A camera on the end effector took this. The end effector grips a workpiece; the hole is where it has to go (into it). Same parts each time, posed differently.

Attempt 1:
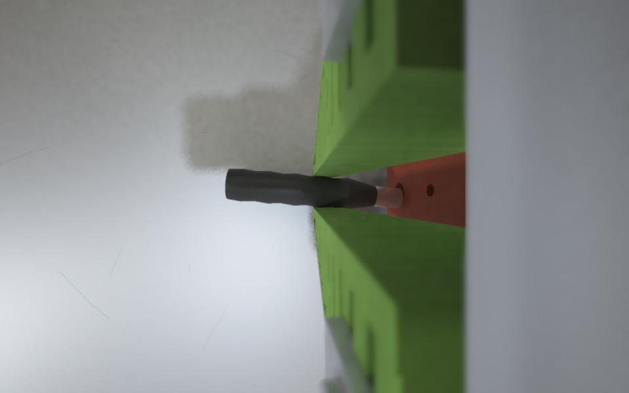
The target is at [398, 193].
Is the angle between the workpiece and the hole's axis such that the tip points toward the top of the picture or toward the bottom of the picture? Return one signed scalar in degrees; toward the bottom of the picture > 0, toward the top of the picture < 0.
4
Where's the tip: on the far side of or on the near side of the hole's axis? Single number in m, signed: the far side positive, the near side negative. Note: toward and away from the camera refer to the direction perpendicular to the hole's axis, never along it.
-0.002
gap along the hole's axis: 0.001 m

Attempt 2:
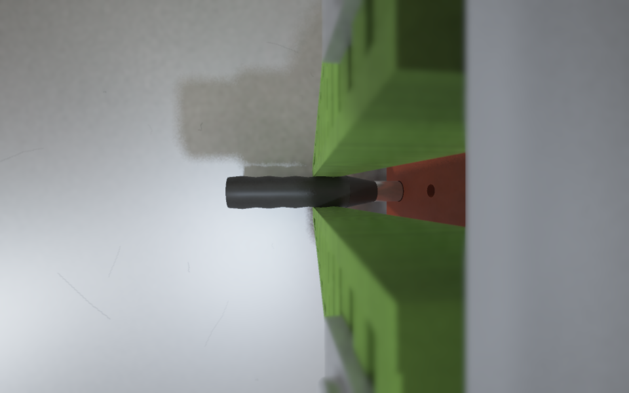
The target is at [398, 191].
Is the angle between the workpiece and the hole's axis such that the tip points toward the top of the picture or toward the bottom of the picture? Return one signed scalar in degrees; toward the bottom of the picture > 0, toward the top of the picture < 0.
0
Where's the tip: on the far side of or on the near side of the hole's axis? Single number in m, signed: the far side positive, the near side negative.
0.000
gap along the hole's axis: 0.000 m

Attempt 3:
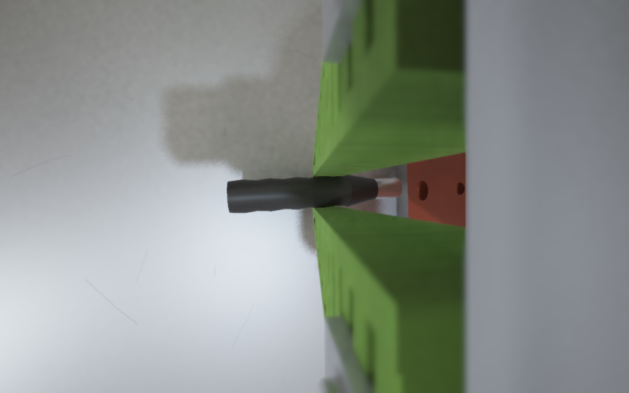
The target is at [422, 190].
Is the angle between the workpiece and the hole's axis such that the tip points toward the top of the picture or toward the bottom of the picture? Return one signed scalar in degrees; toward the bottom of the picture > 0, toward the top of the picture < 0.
-2
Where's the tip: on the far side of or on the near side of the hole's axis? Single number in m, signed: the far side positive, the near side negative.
0.000
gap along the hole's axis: 0.010 m

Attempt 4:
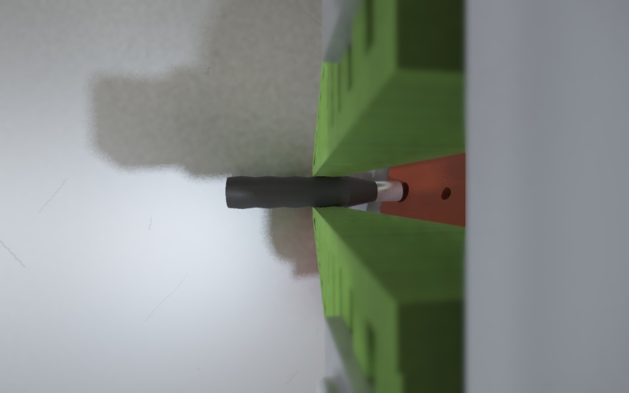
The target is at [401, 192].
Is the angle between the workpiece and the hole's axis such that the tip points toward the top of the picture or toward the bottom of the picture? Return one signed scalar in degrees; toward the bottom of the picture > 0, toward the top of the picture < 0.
-15
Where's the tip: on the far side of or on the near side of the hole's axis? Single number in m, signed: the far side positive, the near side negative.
0.000
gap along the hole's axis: 0.001 m

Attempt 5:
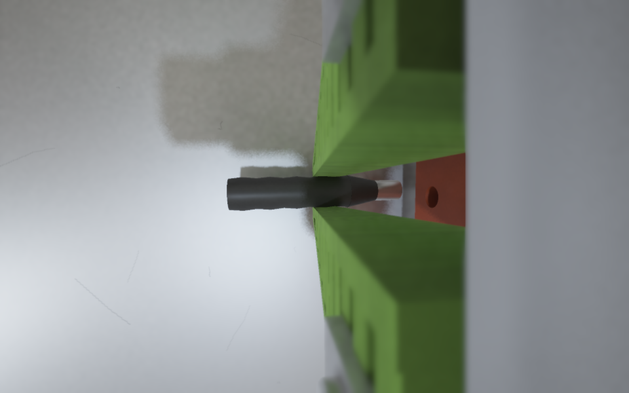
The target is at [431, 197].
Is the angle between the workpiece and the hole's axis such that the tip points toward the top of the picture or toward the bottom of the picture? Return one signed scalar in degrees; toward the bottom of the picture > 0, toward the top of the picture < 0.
-1
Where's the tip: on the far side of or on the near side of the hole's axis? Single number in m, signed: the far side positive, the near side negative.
0.007
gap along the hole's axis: 0.010 m

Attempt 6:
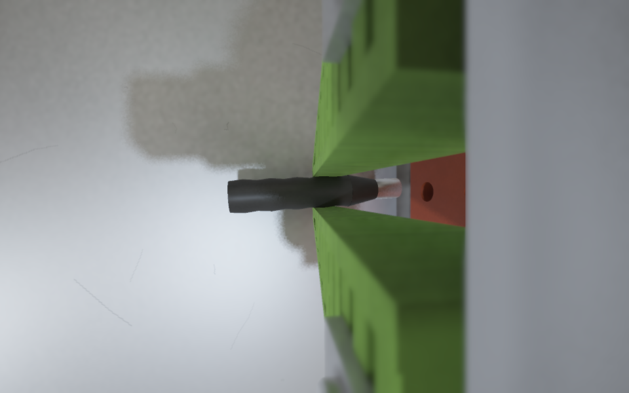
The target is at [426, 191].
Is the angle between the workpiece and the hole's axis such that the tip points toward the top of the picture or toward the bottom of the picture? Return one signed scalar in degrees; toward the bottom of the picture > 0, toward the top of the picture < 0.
-3
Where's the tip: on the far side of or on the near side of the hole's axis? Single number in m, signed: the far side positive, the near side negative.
0.000
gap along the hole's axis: 0.013 m

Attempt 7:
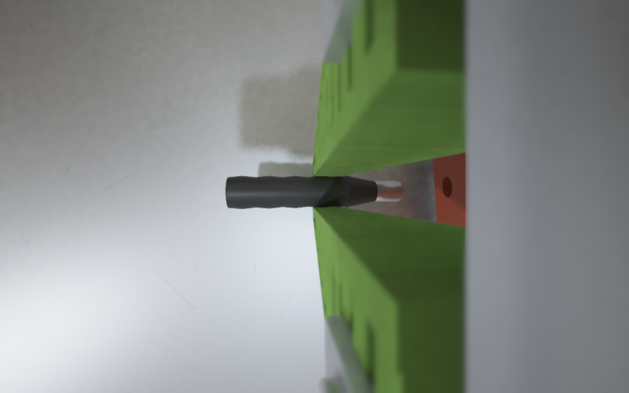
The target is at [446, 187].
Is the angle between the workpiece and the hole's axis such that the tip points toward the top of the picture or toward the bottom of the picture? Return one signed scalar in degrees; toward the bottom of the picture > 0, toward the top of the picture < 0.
4
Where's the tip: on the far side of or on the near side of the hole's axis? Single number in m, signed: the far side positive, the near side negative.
-0.002
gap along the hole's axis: 0.019 m

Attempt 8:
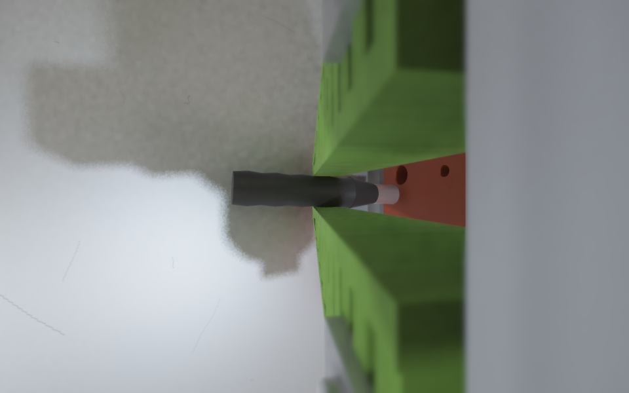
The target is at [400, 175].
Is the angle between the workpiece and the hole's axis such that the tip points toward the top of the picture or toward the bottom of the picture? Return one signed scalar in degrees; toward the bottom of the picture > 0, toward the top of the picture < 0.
3
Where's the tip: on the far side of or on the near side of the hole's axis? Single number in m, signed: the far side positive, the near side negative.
0.001
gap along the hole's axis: 0.003 m
